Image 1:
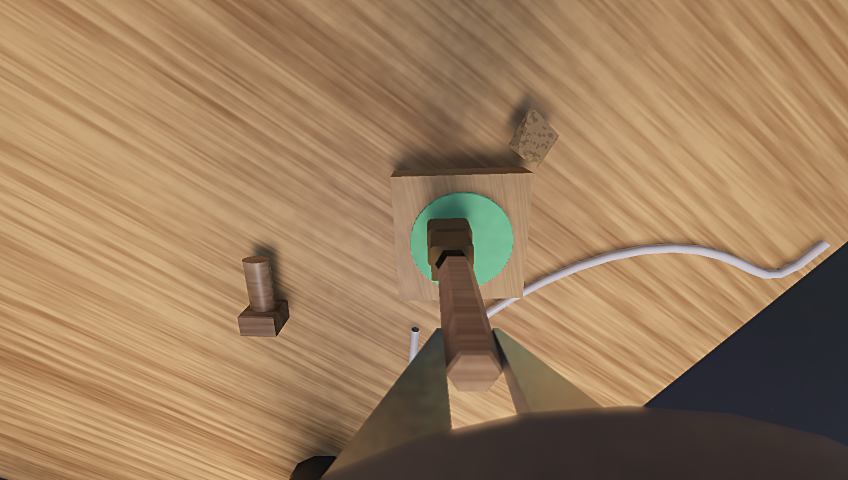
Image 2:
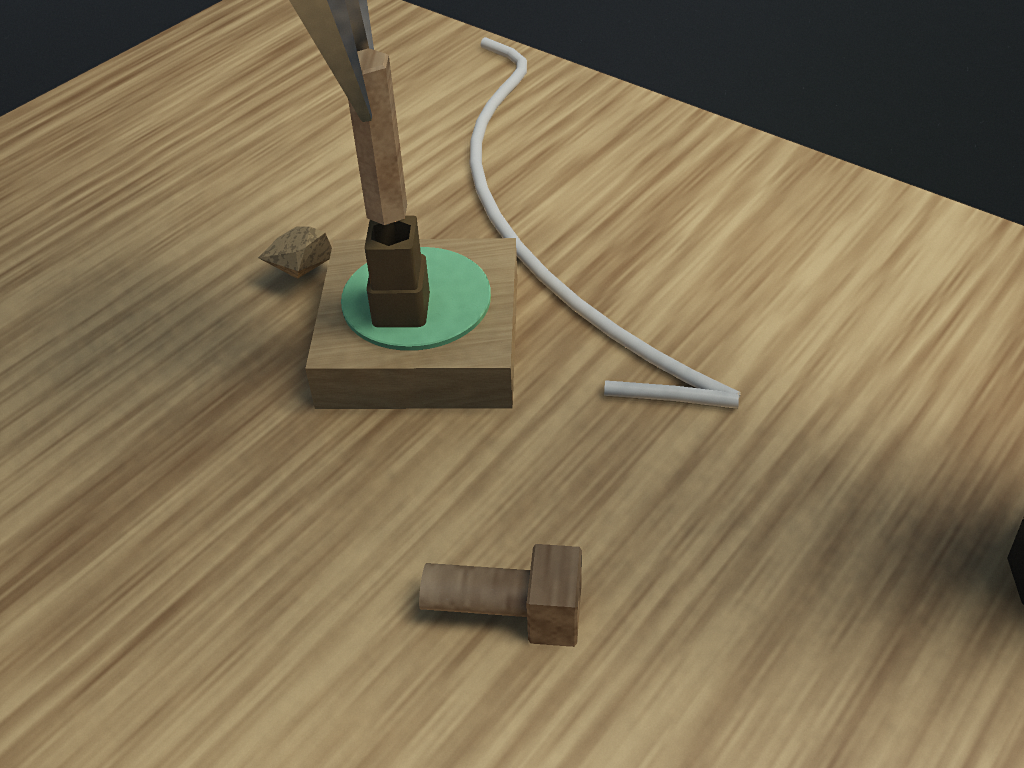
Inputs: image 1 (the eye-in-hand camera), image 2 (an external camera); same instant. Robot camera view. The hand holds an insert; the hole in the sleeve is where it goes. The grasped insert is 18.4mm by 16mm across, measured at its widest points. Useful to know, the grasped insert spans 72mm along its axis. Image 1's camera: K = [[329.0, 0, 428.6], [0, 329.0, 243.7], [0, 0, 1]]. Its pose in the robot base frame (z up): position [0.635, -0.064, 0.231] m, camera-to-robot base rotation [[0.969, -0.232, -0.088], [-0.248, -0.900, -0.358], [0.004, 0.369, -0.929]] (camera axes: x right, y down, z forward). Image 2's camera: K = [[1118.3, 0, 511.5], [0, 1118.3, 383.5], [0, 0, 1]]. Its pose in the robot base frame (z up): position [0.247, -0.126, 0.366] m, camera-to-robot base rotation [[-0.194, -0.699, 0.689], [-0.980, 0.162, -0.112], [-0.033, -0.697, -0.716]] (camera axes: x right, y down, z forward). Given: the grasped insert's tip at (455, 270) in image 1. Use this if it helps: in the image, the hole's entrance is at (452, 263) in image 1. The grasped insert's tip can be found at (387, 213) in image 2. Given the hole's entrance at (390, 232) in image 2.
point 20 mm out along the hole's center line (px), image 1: (455, 281)
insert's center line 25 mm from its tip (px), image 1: (460, 295)
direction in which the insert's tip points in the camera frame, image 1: [0.00, -0.37, 0.93]
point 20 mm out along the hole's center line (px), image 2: (385, 193)
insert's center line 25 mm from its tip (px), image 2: (380, 163)
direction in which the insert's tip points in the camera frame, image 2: [0.03, 0.70, 0.72]
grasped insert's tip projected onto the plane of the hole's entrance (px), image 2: (389, 230)
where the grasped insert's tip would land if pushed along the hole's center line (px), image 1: (454, 262)

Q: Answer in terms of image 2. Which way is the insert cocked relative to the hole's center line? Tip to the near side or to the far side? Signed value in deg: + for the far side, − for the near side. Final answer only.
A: 0

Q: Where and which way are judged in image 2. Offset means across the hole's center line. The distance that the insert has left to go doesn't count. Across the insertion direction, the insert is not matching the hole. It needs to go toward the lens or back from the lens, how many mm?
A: Toward the lens, 1.2 mm.

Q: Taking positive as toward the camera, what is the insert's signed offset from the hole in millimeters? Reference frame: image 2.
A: -1.2 mm

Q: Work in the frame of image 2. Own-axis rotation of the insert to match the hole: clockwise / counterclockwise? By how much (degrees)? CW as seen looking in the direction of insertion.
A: 2° counterclockwise
